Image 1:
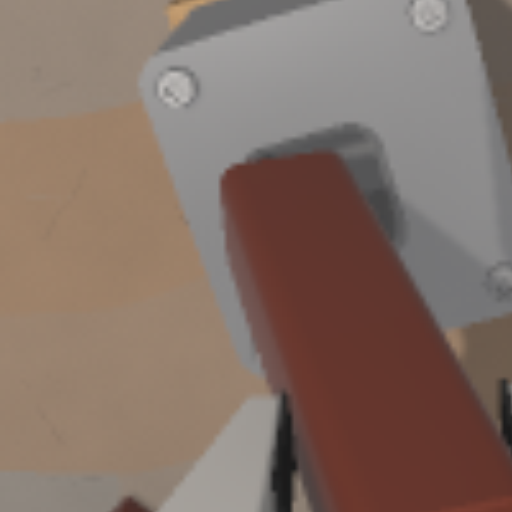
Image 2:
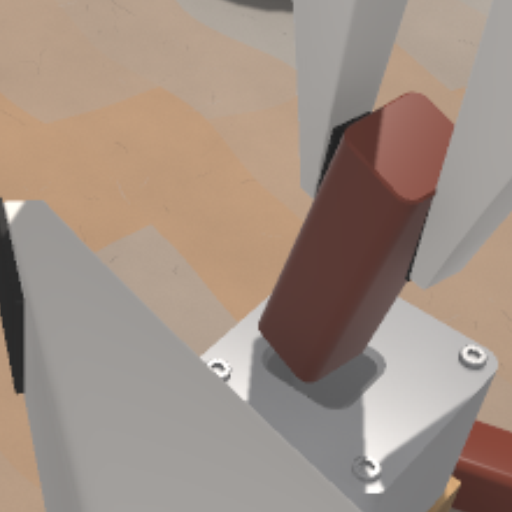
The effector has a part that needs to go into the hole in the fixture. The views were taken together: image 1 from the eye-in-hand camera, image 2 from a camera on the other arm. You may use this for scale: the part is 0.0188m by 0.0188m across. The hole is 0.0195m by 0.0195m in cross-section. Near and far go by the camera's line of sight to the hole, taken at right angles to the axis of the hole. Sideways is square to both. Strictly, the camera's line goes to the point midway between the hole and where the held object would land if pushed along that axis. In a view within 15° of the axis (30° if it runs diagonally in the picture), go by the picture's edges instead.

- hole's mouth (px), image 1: [323, 205]
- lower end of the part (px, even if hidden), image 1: [285, 212]
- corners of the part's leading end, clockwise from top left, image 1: [220, 168], [341, 149], [346, 255], [232, 274]
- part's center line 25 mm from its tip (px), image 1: [323, 298]
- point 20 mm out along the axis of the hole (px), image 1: [318, 251]
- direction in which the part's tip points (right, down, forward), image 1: [-0.28, -0.58, 0.77]
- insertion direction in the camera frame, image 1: [-0.03, -0.46, 0.89]
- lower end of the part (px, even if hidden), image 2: [311, 335]
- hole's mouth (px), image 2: [323, 361]
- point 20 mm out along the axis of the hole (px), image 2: [342, 300]
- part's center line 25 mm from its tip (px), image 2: [338, 284]
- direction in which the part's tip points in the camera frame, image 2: [0.02, 0.49, 0.87]
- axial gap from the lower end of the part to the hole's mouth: 3 mm
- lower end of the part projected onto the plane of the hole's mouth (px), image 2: [308, 345]
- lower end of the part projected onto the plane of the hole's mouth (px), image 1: [287, 205]

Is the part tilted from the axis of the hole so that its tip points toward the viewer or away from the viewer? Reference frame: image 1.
toward

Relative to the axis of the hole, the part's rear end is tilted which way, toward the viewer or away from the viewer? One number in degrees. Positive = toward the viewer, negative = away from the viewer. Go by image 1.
-6.8

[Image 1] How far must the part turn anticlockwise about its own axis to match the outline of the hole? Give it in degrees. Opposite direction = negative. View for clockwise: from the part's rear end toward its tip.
13.3

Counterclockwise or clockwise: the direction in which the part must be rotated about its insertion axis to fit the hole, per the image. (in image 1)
counterclockwise

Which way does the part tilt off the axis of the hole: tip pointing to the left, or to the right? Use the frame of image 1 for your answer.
left

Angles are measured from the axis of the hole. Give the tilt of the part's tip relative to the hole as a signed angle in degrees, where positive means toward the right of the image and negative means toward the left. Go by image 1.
-15.6°

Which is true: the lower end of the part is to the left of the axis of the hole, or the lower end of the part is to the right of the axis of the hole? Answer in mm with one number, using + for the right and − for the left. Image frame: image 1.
-5

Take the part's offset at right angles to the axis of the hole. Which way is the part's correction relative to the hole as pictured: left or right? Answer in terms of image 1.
Right
